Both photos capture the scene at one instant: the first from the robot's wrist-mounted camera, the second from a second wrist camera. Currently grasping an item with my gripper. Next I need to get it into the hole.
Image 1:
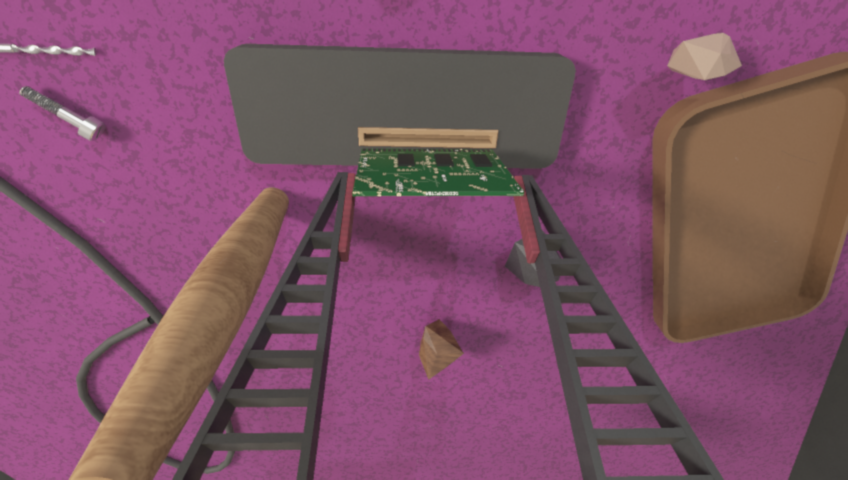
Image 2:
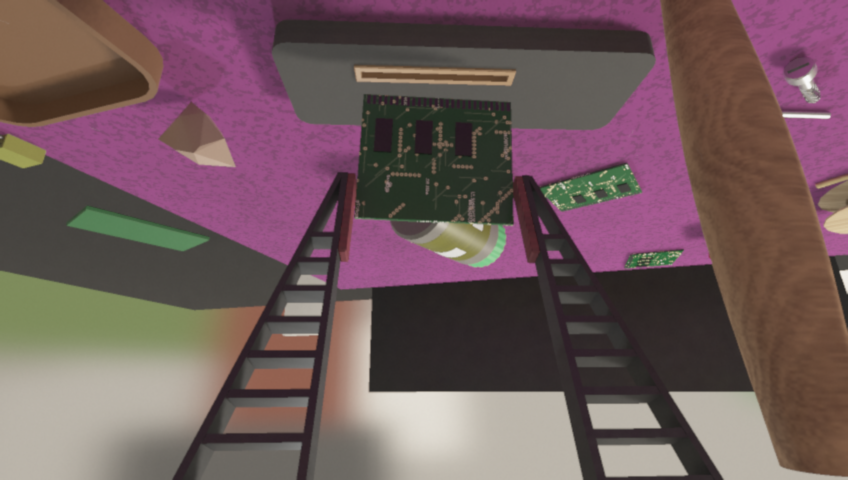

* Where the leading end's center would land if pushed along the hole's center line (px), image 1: (426, 141)

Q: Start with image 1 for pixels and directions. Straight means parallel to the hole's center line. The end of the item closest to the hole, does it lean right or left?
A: It leans left.
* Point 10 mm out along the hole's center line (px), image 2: (435, 99)
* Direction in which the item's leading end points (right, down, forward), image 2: [0.03, -0.97, 0.25]
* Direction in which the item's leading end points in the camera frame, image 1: [-0.07, -0.48, 0.88]
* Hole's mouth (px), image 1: (428, 138)
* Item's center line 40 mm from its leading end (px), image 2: (434, 203)
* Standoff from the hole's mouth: 11 mm
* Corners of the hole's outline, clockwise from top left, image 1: (363, 133), (492, 135), (491, 143), (363, 141)
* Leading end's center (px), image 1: (427, 150)
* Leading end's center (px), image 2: (437, 98)

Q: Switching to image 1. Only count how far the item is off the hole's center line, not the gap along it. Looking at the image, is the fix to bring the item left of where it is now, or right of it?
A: The fix is to bring it right.

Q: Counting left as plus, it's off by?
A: 1 mm

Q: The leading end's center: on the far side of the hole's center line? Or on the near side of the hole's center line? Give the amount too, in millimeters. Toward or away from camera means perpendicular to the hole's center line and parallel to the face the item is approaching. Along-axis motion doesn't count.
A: Far side, 1 mm

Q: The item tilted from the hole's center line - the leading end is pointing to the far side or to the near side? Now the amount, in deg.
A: Far side, 4°
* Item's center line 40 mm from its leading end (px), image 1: (437, 186)
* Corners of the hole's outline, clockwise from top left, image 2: (360, 71), (509, 75), (506, 82), (361, 78)
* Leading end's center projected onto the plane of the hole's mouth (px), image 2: (437, 74)
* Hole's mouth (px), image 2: (435, 77)
